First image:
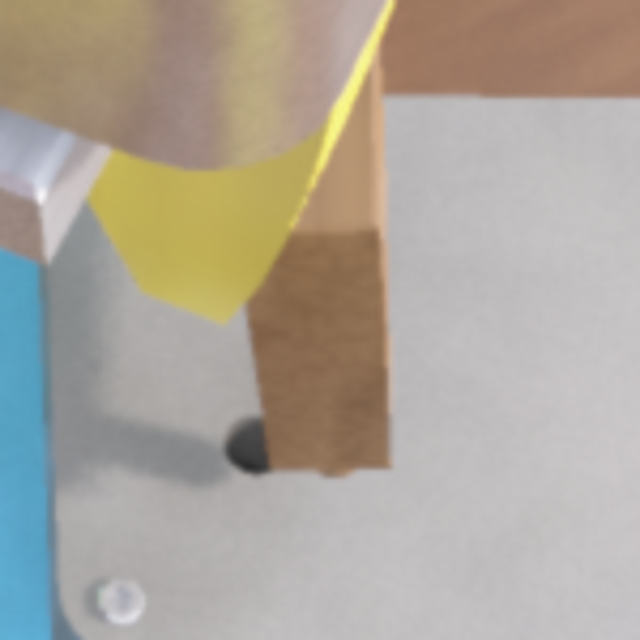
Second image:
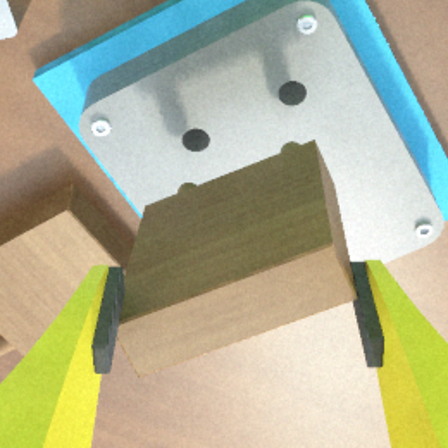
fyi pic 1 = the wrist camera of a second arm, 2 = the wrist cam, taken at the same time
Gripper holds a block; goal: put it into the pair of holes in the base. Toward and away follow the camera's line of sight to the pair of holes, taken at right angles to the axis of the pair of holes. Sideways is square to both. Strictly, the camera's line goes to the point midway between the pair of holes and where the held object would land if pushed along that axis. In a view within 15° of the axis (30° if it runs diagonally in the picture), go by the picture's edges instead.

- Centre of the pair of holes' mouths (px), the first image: (246, 333)
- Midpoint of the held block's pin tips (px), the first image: (335, 340)
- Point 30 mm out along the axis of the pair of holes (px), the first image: (293, 173)
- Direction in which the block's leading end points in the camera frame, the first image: [0.19, 0.52, 0.83]
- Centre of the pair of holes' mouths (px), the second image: (243, 117)
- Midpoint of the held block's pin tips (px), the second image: (240, 172)
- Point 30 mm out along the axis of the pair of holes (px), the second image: (251, 205)
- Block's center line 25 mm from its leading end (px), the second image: (237, 230)
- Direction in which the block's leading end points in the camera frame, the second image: [0.03, -0.26, 0.96]
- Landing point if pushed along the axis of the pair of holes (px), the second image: (238, 149)
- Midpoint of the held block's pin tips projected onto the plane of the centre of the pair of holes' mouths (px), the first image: (320, 378)

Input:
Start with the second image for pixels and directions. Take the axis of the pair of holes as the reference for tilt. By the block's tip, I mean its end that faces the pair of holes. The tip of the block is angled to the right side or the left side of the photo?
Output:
It is angled to the right side.

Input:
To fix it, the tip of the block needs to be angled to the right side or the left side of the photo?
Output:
It needs to be angled to the left side.

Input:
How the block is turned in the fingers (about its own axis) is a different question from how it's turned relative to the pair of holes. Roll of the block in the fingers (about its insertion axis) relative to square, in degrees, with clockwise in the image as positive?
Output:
-22.7°

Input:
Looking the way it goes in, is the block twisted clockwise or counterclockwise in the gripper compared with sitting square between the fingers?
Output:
It's twisted counterclockwise in the gripper.

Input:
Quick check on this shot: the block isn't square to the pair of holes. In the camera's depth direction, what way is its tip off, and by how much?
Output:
Away from the camera, 12.0°

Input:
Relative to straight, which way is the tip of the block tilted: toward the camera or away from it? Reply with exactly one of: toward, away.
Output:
away

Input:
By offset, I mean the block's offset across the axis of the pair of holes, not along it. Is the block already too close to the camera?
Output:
No

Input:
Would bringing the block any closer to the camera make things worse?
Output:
No

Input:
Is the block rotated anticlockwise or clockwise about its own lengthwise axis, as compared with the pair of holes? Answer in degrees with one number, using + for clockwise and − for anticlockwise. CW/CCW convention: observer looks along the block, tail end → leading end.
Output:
+5.1

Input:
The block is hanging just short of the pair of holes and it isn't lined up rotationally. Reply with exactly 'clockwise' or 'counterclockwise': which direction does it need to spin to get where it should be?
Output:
counterclockwise

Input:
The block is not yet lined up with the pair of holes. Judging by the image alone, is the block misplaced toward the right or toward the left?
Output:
Toward the left

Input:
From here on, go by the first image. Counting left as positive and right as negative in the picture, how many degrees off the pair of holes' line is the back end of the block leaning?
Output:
12.2°

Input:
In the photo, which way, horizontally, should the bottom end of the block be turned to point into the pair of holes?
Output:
Left

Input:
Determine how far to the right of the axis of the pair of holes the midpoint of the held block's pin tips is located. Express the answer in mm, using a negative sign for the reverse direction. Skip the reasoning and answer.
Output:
+8.3
